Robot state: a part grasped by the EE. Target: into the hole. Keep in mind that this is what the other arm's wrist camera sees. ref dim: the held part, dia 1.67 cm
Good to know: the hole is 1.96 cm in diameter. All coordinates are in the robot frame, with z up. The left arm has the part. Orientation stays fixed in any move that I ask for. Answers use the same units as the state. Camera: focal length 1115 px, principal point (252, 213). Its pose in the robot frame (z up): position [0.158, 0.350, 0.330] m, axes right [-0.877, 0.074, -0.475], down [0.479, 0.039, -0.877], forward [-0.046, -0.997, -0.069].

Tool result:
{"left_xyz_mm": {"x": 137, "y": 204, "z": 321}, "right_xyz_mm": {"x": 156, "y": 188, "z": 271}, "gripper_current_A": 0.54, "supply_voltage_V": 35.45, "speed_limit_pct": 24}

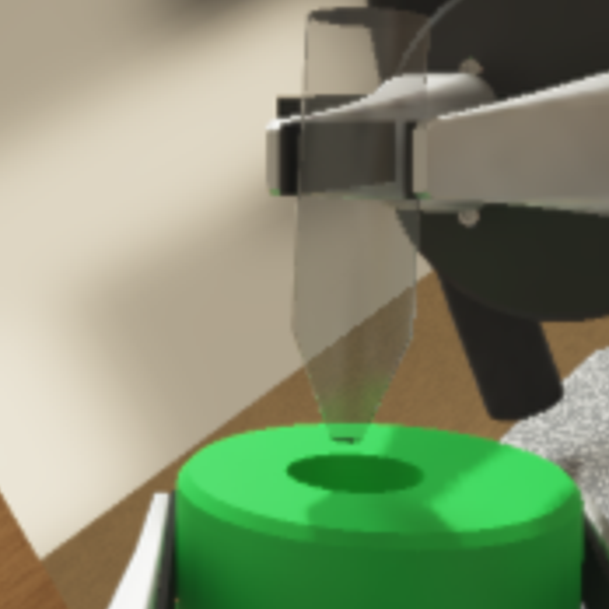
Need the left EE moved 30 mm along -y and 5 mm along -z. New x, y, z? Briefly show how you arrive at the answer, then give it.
Now at {"x": 137, "y": 204, "z": 321}
Move by {"x": 0, "y": -30, "z": -5}
x: 137 + 0 = 137
y: 204 - 30 = 174
z: 321 - 5 = 316
Final answer: {"x": 137, "y": 174, "z": 316}
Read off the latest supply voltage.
35.45 V
